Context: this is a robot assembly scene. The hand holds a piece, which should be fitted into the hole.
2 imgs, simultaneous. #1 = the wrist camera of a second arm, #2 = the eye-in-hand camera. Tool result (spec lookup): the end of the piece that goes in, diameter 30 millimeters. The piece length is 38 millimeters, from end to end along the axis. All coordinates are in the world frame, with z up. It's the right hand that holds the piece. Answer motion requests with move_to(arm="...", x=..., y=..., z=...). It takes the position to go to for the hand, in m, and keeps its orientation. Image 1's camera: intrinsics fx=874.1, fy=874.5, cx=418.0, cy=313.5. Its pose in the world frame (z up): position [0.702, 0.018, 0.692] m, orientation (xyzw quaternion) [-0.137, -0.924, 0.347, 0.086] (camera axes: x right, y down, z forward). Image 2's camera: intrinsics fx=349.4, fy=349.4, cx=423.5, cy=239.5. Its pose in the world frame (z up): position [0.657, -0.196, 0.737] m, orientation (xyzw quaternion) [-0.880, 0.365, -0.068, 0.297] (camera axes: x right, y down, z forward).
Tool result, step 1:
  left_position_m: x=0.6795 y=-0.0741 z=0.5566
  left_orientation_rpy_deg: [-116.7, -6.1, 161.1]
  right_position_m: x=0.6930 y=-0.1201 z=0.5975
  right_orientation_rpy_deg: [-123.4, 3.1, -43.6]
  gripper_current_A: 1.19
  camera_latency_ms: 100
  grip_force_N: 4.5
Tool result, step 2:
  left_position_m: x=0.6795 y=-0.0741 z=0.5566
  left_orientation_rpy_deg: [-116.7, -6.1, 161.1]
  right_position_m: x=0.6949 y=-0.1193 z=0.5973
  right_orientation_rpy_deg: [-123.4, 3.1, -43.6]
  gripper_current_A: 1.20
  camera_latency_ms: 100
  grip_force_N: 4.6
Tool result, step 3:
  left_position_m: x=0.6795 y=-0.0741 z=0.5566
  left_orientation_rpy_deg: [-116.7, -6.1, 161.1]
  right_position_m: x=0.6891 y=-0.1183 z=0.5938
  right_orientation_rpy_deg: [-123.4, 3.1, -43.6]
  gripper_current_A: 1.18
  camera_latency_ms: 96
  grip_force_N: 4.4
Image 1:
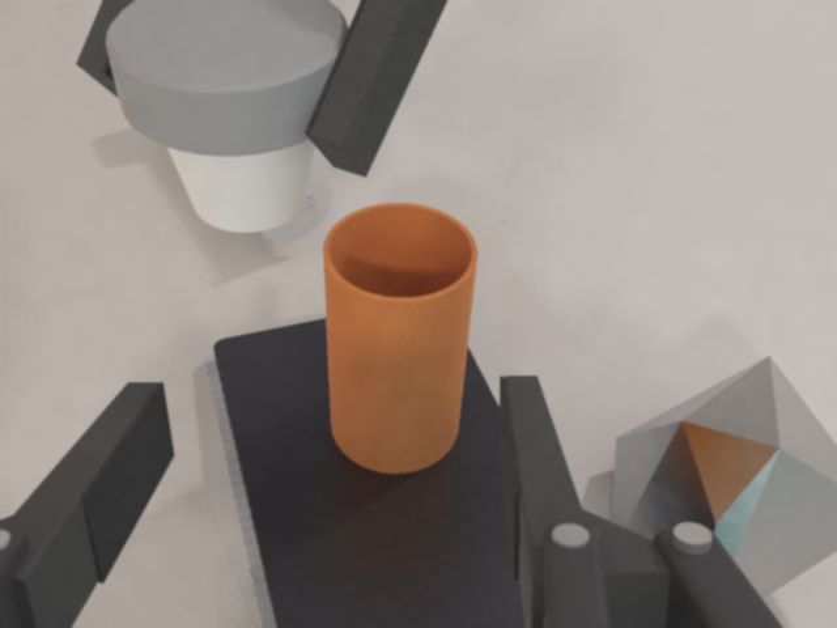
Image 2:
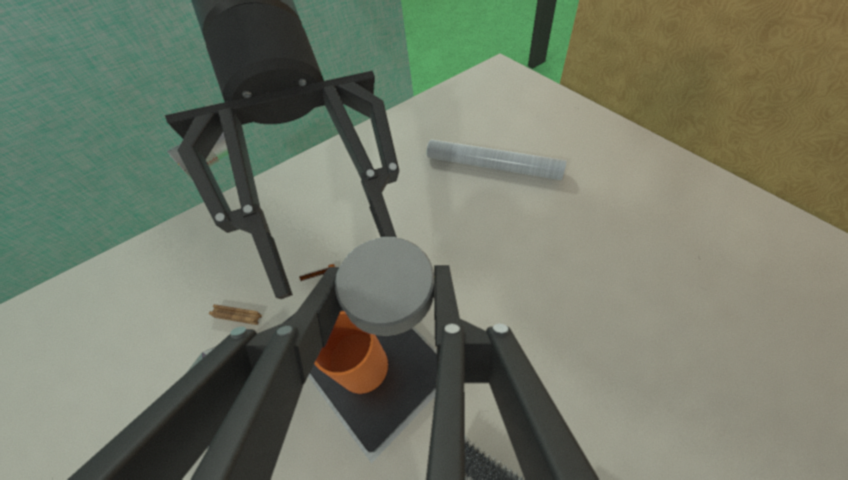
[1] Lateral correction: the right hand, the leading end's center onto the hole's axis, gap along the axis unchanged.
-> move_to(arm="right", x=0.6598, y=-0.1075, z=0.5947)
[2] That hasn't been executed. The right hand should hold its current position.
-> move_to(arm="right", x=0.6891, y=-0.1183, z=0.5938)
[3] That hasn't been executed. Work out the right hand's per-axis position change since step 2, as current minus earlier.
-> x=-0.0058 y=0.0010 z=-0.0035
